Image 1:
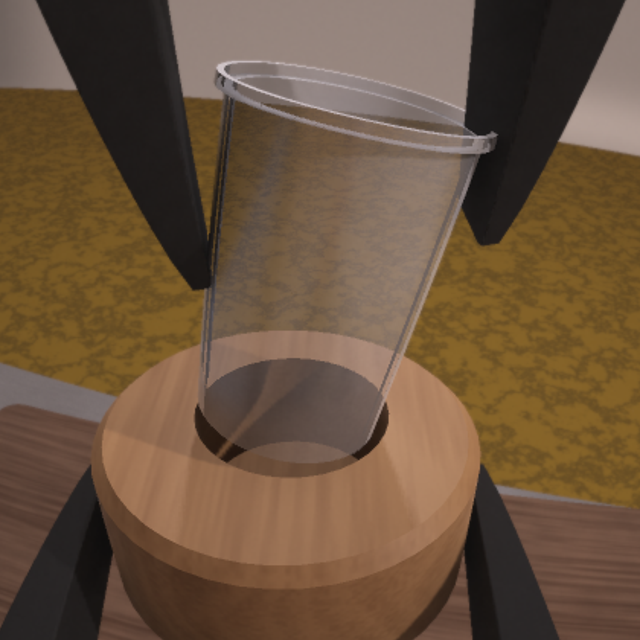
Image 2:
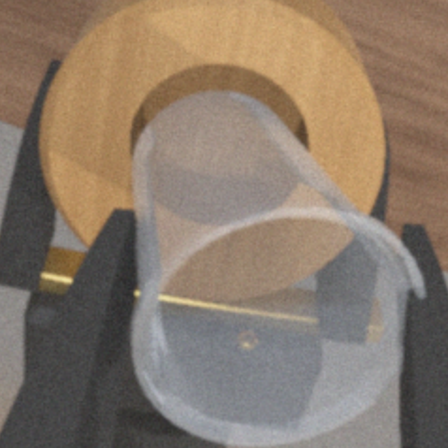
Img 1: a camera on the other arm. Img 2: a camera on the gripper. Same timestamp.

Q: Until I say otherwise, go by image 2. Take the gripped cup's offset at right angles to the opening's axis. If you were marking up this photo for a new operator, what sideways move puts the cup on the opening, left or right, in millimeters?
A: Right, 0.8 mm
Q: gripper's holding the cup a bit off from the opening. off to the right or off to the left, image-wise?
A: to the left
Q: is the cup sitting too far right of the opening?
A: no
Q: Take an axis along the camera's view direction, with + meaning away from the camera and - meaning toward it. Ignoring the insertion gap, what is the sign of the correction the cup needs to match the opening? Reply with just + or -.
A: -
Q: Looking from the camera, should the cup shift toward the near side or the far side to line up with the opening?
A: Near side
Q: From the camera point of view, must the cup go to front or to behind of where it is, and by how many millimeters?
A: To front, 2.3 mm
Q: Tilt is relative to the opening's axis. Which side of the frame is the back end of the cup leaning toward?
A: Right
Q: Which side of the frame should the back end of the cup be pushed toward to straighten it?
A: Left
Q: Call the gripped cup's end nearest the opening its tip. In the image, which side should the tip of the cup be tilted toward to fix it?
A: Right
